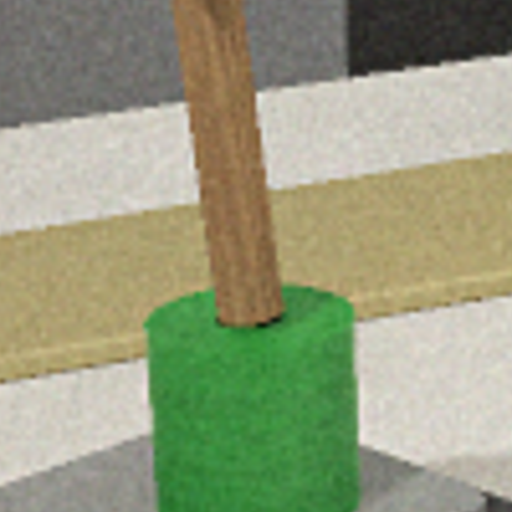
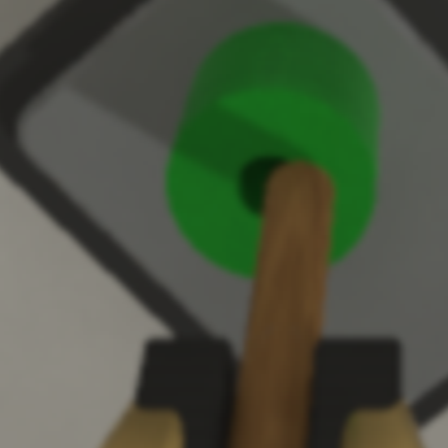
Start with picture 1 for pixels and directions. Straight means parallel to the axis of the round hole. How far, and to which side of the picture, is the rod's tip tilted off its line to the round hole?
5° to the right

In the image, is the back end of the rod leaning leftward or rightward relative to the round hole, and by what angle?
Leftward, 5°

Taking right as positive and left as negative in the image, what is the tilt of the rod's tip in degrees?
5°

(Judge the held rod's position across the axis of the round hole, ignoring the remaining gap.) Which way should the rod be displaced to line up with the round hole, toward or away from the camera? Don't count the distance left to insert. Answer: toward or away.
away

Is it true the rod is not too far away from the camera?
Yes

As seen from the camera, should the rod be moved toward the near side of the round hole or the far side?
far
